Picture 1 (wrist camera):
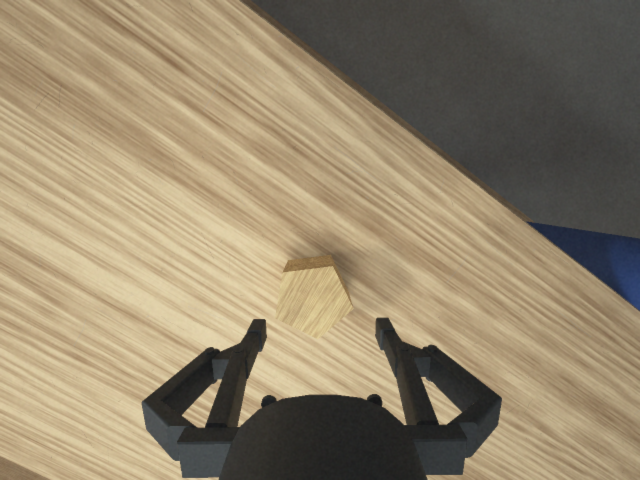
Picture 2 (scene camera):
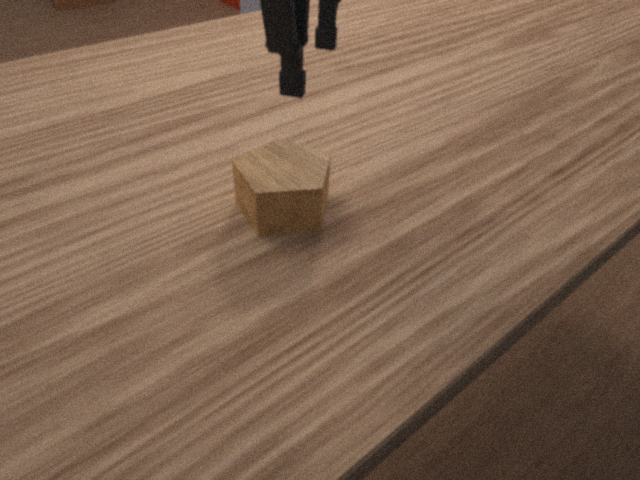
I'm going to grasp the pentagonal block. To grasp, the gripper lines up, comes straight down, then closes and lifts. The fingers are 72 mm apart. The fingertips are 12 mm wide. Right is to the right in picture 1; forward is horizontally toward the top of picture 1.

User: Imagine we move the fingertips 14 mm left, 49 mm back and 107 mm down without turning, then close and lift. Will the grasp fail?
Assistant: Yes.

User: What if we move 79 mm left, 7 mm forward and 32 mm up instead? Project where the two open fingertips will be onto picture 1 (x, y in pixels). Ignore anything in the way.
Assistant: [104, 350] and [240, 348]

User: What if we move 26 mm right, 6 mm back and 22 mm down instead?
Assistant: [307, 319] and [403, 318]
